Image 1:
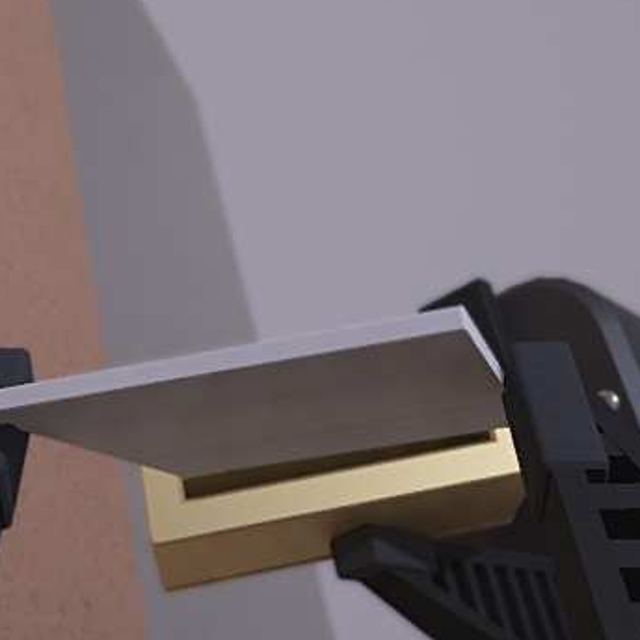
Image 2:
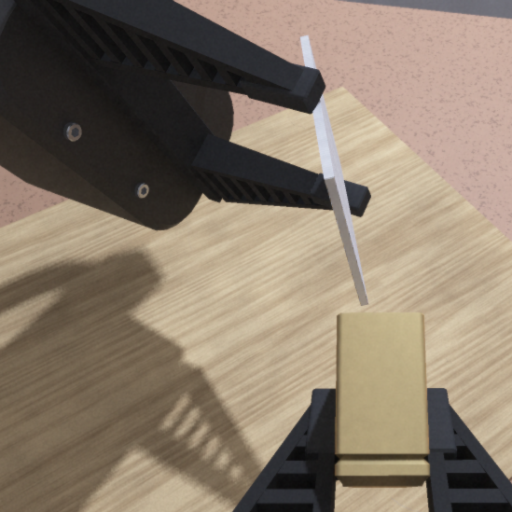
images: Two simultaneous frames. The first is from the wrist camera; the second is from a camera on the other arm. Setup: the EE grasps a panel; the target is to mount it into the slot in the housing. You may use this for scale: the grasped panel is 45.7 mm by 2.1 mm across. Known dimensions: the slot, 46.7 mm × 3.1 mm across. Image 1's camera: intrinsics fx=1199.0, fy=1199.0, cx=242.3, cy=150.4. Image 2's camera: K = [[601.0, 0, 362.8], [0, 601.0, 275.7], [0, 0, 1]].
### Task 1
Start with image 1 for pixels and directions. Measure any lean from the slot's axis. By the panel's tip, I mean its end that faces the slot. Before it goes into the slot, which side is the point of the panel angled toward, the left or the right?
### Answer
It's angled toward the right.

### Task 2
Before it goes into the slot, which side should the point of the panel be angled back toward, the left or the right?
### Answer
It should be angled back toward the left.

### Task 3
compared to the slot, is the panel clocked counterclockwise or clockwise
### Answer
clockwise

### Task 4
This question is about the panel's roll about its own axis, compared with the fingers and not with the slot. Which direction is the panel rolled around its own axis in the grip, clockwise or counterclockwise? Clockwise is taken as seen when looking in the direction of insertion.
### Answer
counterclockwise

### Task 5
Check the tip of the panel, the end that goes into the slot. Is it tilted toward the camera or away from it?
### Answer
Away from it

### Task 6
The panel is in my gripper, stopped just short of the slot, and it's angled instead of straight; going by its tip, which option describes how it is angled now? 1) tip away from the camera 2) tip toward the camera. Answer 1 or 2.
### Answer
1

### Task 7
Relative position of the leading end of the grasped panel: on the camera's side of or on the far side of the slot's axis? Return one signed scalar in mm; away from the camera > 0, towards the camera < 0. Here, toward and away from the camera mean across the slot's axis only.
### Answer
-6.6

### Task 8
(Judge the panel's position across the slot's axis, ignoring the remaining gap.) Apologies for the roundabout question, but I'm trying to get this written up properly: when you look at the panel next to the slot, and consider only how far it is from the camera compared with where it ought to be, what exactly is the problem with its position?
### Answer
It's too close to the camera

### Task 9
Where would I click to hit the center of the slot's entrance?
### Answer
(338, 458)

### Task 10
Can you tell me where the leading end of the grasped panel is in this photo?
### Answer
(348, 443)

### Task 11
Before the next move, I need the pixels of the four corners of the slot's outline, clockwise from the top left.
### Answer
(181, 478), (486, 418), (492, 438), (184, 498)

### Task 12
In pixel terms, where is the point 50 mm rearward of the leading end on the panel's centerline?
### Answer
(225, 374)

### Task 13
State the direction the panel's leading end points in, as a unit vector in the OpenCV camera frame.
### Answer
[0.30, 0.34, 0.89]

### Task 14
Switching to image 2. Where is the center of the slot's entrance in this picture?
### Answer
(378, 349)

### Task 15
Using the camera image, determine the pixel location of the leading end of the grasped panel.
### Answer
(349, 250)

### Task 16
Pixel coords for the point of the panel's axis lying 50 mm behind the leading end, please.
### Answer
(324, 119)

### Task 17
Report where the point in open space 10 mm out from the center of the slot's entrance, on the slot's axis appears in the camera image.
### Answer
(378, 305)

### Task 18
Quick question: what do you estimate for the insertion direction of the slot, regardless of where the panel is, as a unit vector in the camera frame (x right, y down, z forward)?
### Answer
[0.00, 0.94, -0.34]

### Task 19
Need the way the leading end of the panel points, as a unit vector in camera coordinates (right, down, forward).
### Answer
[0.15, 0.77, -0.62]

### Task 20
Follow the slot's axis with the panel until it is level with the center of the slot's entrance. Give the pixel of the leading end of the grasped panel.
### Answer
(348, 351)

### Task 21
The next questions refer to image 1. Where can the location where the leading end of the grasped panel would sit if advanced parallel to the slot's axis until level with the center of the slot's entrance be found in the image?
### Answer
(338, 503)
